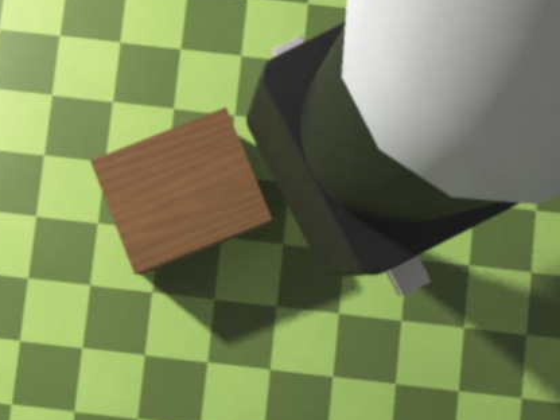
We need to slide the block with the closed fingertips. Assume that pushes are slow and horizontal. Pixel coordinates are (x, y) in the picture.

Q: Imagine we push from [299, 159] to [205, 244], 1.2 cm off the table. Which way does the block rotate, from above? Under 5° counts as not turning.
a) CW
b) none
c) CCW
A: a
